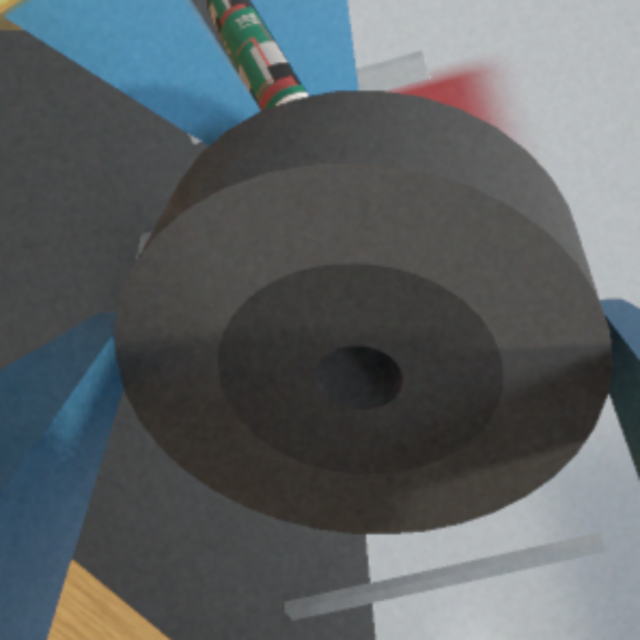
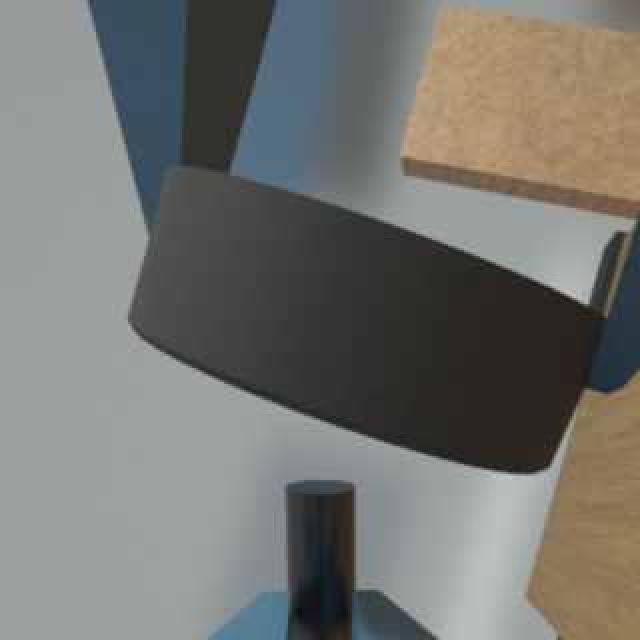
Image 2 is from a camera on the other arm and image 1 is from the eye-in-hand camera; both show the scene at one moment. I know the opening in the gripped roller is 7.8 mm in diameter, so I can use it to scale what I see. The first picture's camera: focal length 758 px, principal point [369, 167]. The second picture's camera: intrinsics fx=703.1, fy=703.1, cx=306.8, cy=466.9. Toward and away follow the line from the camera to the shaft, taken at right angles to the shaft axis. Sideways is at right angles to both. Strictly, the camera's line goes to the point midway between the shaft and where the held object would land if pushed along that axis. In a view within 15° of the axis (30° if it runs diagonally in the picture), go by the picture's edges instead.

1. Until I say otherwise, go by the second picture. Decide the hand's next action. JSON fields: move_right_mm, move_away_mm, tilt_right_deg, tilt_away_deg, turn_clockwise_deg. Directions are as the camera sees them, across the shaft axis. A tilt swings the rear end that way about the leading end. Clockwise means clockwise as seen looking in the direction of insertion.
{"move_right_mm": -1.9, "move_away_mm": 0.2, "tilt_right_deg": -20, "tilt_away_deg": 3, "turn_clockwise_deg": 0}
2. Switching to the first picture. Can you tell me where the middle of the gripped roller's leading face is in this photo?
[368, 278]
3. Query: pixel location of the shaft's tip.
[361, 228]
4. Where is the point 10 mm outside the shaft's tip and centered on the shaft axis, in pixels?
[385, 270]
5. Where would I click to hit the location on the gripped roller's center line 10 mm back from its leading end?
[362, 344]
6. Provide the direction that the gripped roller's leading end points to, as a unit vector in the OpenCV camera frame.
[0.06, -0.49, 0.87]
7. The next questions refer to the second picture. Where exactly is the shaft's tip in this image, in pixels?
[320, 486]
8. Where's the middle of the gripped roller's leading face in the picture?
[338, 392]
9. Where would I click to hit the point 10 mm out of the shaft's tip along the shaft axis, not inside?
[319, 391]
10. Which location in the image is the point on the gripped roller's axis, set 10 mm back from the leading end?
[371, 297]
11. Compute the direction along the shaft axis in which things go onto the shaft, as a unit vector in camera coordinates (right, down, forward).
[0.01, 0.98, 0.17]
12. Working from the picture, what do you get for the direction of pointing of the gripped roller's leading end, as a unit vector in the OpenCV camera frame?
[-0.33, 0.92, 0.23]
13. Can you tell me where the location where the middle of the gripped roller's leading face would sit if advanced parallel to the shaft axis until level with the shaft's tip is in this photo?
[338, 486]
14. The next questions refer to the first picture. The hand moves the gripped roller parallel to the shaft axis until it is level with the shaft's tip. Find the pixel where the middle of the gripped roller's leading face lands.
[346, 235]
